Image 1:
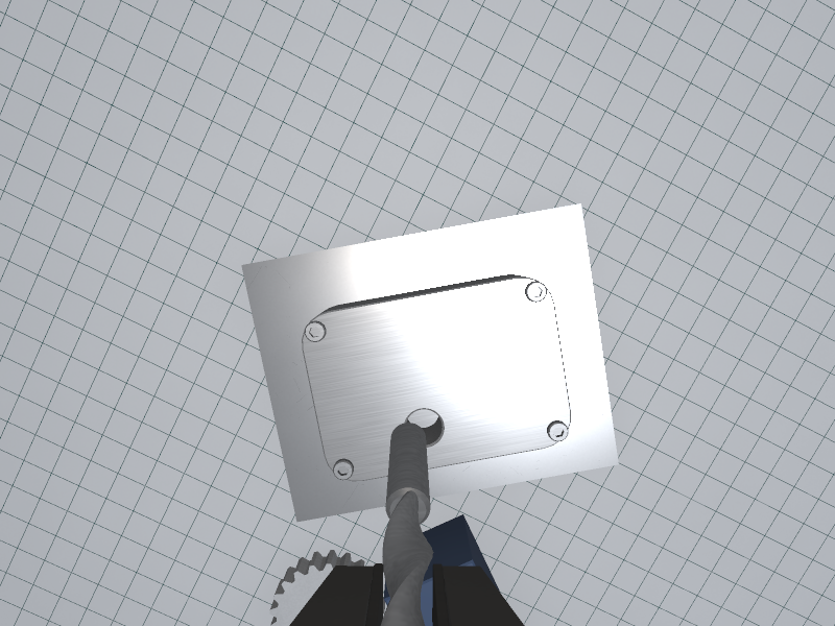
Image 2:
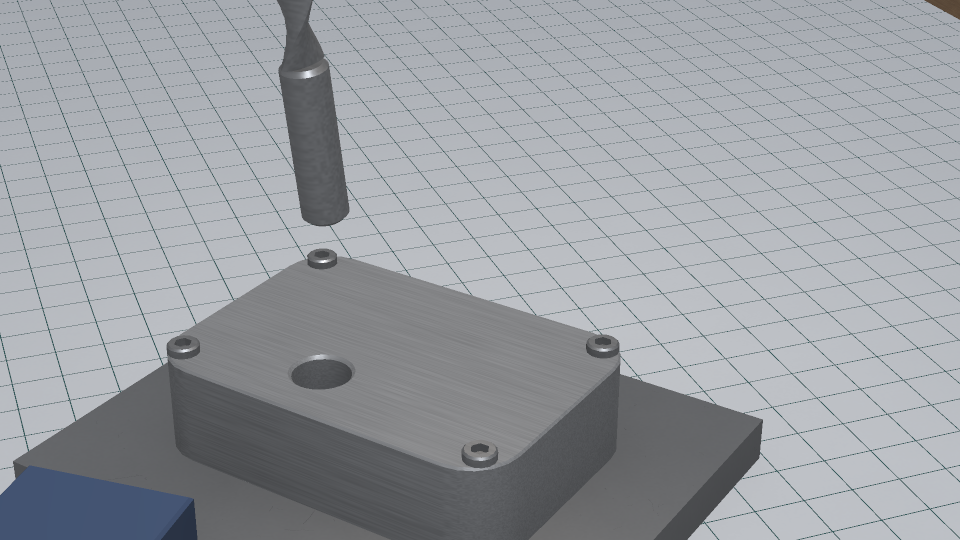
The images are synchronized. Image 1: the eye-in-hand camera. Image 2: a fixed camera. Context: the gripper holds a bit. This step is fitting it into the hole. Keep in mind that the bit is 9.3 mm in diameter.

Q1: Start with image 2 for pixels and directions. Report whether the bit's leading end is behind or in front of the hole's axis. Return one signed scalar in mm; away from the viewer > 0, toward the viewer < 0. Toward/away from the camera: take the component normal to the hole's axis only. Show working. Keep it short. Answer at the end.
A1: Image 2: leading end at (326, 216), hole at (321, 371)
Image 1: leading end at (408, 437), hole at (424, 428)
Let g be the gap along the axis, d the offset away from image 2's camera, and s the offset to the right in image 2
s ≈ 2.2 mm
In image 2 it looks 29.7 mm out along the axis: 0.86 g + 0.51 d = 29.7
In image 1 it looks 2.1 mm out along the axis: 0.32 g - 0.68 d - 0.66 s = 2.1
Solving: g = 29.4 mm, d = 8.6 mm
So: 8.6
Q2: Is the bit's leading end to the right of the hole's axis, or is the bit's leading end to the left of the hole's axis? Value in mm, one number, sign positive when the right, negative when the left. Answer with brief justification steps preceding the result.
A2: Leading end at (326, 216), hole at (321, 371)
Gap along the axis ≈ 29.5 mm
Pushed straight in, it lands at (331, 349)
Its miss has a component of 11.4 px to the right
Scale that way ≈ 5.08 px/mm
Offset = 11.4 / 5.08 = 2.2 mm
So: 2.2
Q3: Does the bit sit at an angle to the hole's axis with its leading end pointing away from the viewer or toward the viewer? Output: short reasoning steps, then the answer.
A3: If it were straight, the bit would be seen about 64° from end-on
It's seen about 59° from end-on
Its back end leans 64 - 59 = 5° toward the viewer, so its leading end points away from the viewer
So: Away
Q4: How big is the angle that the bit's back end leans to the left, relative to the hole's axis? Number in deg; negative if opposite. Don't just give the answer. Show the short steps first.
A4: Leading end at (326, 216)
30 mm back along its center line: (304, 75)
If it were straight, that would be at (319, 69)
The difference has a component of 15.2 px to the left
At about 5.49 px/mm, that's 15.2 / 5.49 = 2.8 mm
Its back end leans asin(2.8 / 30) = 5° that way, so its leading end points to the right
So: 5
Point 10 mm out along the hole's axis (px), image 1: (424, 438)
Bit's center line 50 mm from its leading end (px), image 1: (407, 570)
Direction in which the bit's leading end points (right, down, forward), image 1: [-0.02, -0.23, 0.97]
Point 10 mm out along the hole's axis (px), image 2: (319, 327)
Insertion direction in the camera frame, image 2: [0.00, 0.88, 0.47]
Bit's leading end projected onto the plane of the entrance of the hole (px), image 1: (408, 405)
